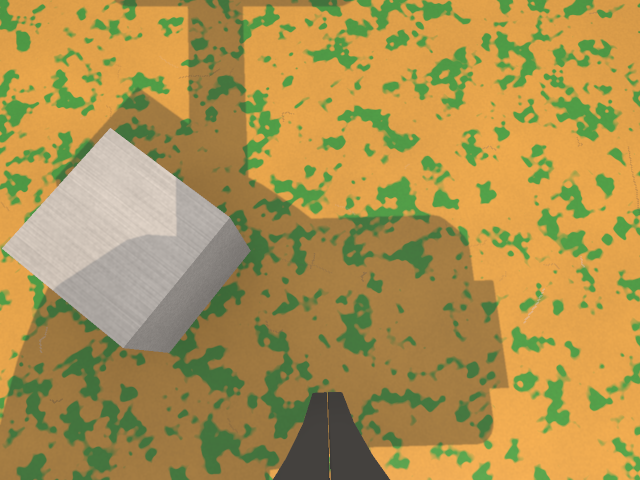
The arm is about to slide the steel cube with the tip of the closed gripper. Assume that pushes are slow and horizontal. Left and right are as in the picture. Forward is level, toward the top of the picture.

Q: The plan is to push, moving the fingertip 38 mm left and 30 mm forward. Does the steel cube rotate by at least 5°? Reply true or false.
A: false

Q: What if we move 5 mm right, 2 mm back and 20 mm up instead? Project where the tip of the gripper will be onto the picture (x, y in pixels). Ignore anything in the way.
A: (355, 417)
